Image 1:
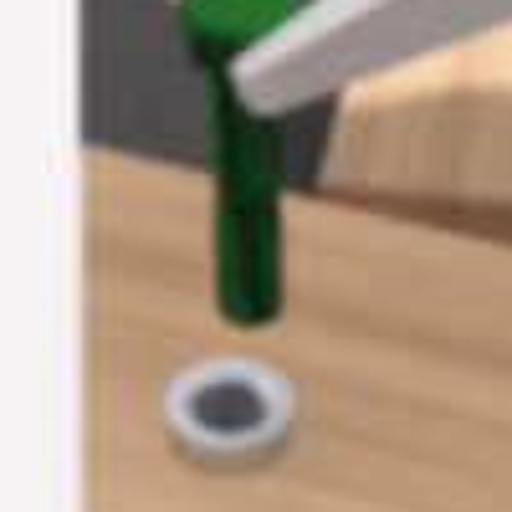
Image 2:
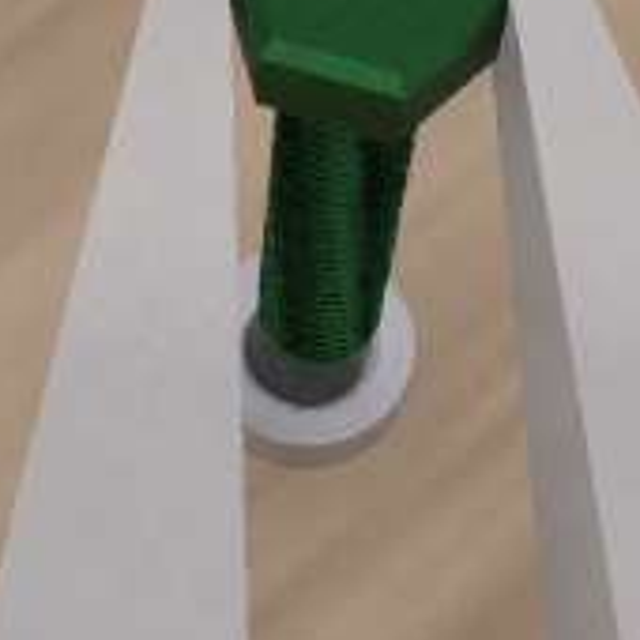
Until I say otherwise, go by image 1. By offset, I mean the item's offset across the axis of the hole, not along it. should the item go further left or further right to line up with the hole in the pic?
further left
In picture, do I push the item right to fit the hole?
No
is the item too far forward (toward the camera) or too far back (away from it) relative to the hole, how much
too far back, 1.0 mm
